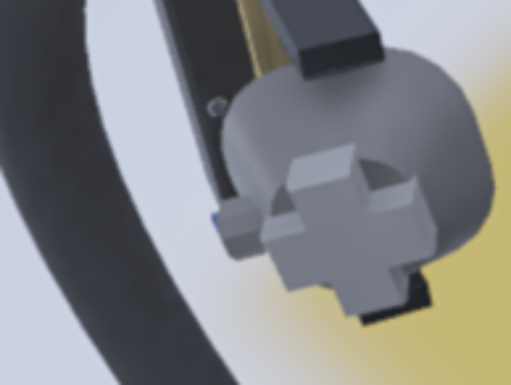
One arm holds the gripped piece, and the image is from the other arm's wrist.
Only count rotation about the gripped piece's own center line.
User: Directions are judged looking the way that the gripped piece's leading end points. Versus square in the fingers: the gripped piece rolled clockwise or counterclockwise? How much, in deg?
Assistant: clockwise, 10 degrees
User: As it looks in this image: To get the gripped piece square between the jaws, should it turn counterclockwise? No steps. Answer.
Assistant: no
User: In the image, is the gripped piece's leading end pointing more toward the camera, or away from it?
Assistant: toward
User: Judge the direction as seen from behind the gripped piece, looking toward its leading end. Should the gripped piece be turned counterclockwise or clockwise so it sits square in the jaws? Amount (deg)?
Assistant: counterclockwise, 10 degrees
